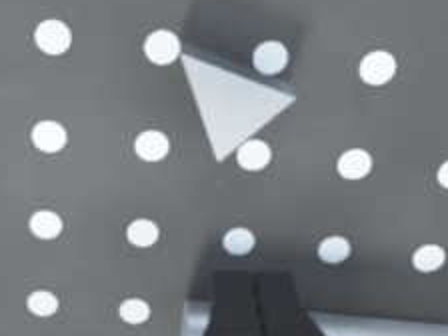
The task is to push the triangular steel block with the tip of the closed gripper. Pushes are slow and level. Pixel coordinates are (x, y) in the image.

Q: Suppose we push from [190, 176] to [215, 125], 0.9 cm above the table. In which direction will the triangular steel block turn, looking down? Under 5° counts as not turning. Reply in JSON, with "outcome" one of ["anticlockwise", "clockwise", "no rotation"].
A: {"outcome": "anticlockwise"}
